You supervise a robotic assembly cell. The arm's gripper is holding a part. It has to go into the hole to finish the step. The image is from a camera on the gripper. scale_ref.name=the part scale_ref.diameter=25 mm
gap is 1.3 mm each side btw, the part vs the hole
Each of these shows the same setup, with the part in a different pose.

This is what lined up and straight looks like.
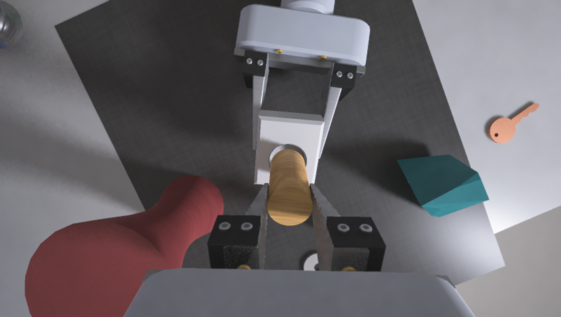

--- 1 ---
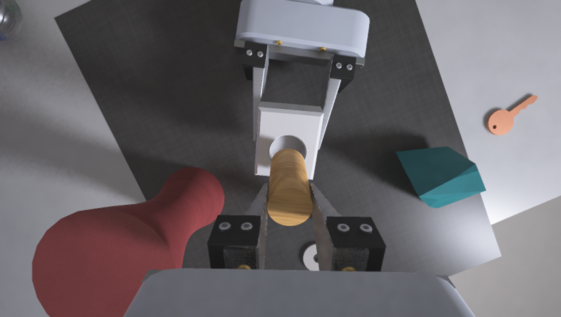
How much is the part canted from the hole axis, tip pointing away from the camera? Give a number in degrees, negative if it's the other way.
0

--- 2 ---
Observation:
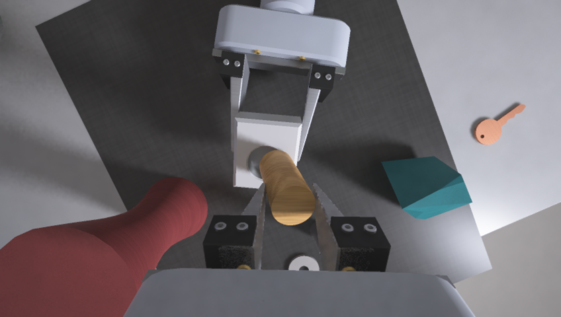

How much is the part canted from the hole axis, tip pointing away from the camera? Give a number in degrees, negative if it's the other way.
2

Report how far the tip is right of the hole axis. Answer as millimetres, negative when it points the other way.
7.9

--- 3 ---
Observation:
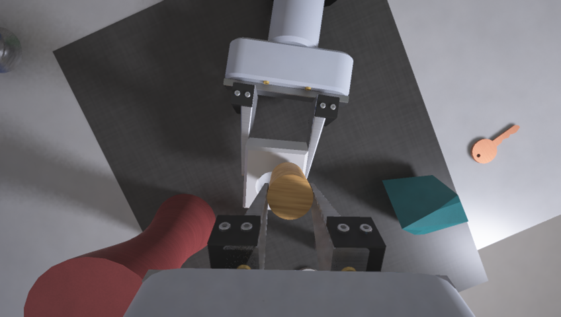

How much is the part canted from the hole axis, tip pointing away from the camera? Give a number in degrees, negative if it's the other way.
17

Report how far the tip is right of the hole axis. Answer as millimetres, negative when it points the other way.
10.3

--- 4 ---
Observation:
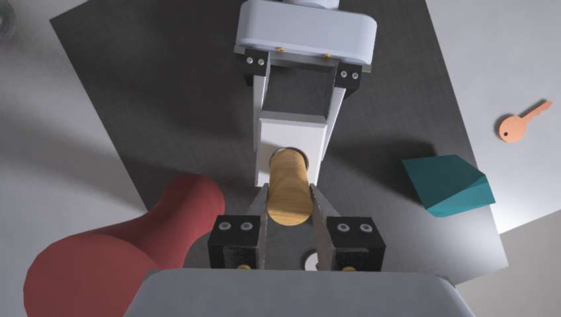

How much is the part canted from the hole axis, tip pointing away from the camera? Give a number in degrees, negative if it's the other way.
3

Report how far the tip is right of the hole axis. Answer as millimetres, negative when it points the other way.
-0.9

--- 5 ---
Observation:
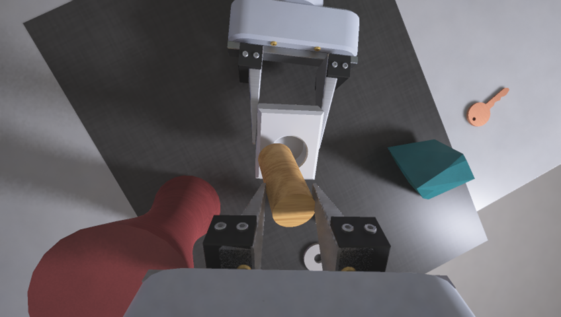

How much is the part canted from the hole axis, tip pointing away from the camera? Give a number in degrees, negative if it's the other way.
-11

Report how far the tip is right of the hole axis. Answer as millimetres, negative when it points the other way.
-10.8

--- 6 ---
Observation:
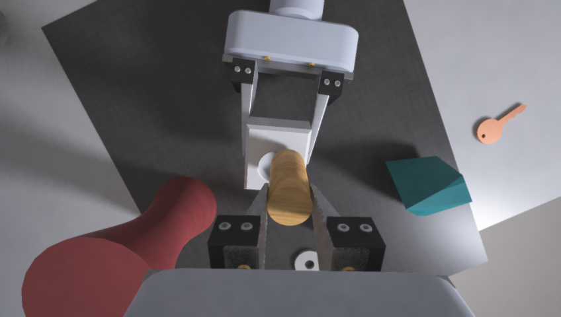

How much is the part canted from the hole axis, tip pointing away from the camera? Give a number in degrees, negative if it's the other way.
3

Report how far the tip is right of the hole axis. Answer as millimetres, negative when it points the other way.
8.8

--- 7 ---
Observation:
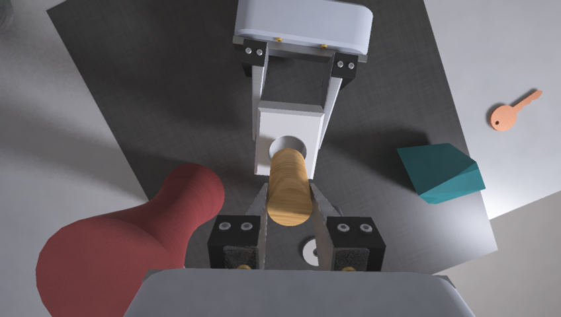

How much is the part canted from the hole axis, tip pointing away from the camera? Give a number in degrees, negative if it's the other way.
3
